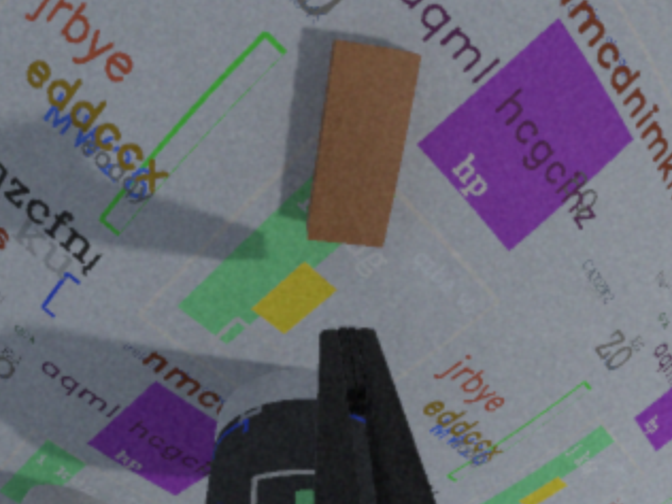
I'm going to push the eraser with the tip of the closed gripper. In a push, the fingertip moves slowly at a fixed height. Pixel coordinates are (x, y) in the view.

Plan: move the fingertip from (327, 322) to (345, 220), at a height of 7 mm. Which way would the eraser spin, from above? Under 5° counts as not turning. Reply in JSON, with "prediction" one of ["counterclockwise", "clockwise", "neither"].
{"prediction": "neither"}
